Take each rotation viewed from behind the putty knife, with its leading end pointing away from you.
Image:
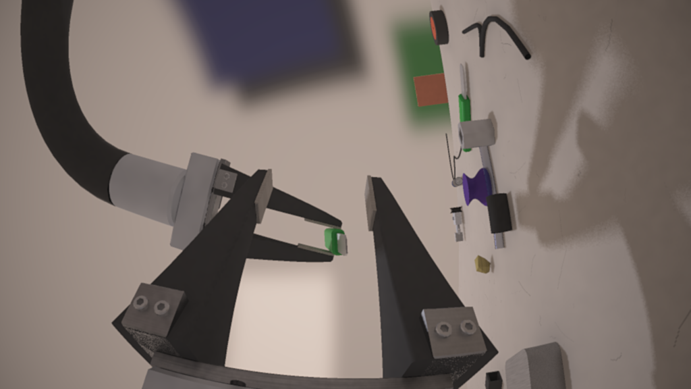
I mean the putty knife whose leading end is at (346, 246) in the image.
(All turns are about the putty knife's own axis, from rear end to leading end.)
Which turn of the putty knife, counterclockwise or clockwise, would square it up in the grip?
counterclockwise
